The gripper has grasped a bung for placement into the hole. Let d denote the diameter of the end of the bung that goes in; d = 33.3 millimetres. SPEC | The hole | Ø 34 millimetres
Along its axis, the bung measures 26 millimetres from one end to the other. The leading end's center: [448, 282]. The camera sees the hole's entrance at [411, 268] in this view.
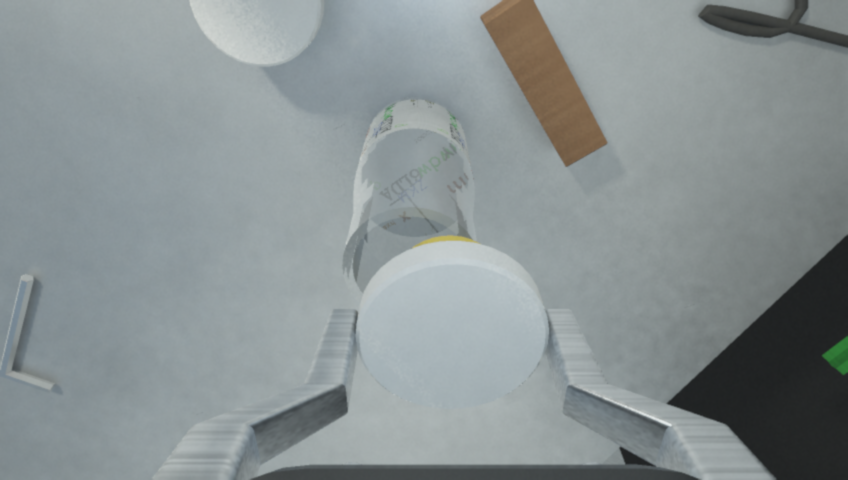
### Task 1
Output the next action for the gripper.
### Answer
Move the bung 10.4 mm left and 0.9 mm to the near side. Then push it straight in.
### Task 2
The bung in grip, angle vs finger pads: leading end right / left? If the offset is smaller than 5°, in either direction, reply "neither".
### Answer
neither
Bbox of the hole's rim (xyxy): [352, 216, 469, 315]
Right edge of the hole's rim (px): [470, 267]
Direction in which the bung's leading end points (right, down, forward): [0.00, -0.50, 0.87]
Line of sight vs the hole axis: 33°
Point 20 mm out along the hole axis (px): [409, 311]
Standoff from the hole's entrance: 6.1 mm
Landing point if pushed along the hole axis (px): [447, 270]
